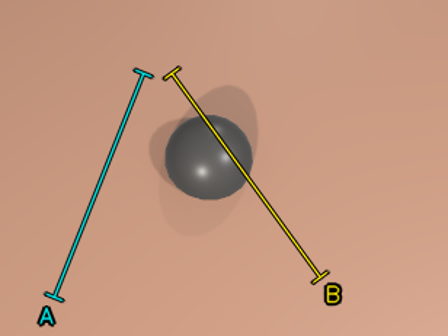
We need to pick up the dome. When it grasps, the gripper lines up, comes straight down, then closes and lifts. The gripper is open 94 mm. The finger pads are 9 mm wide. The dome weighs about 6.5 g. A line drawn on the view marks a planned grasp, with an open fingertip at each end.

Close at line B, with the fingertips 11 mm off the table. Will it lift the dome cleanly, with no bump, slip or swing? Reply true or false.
false
